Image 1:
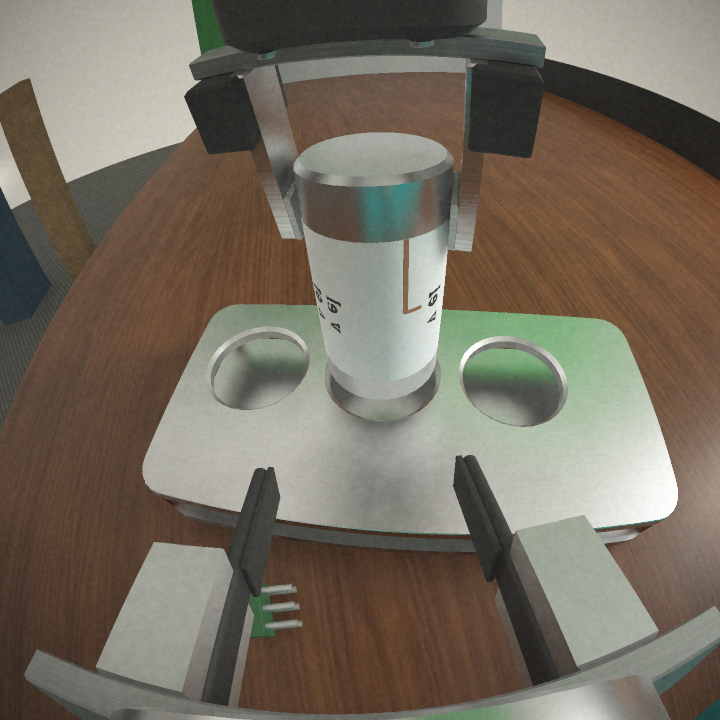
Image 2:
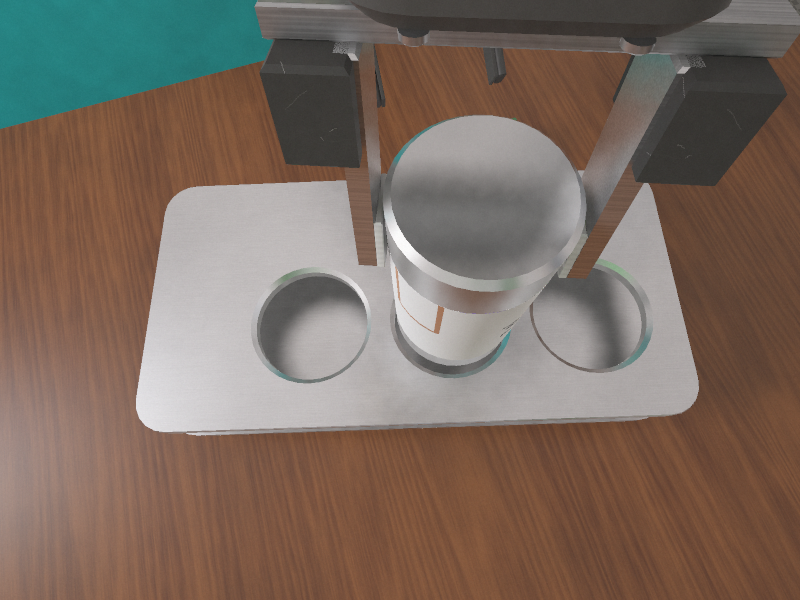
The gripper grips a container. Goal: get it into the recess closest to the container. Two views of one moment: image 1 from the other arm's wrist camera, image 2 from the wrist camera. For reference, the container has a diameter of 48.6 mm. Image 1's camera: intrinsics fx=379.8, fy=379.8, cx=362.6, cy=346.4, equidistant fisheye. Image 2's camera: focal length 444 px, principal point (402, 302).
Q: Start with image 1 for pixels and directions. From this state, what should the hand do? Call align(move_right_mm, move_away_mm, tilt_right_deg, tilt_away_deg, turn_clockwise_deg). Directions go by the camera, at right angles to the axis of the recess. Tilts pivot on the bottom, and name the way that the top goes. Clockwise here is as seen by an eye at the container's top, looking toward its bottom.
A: align(0.0, 0.0, 0, 0, 0)
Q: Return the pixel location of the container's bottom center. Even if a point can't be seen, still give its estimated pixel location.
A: (382, 358)
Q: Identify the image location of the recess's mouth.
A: (382, 371)
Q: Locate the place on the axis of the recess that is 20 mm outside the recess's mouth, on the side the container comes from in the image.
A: (381, 342)
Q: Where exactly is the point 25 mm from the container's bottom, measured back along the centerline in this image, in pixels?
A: (380, 318)
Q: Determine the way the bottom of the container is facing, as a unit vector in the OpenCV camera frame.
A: [0.06, 0.68, 0.73]
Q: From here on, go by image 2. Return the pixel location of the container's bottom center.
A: (452, 311)
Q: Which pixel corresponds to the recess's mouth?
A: (450, 317)
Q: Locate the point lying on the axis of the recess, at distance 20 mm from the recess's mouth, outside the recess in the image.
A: (454, 303)
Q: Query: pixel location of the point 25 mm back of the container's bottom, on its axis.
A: (457, 291)
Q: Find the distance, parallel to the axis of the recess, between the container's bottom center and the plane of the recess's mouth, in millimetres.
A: 9.5 mm
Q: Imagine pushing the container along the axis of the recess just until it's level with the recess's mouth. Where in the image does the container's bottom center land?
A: (450, 317)
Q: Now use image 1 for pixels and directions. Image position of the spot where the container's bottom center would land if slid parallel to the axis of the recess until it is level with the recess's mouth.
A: (382, 371)
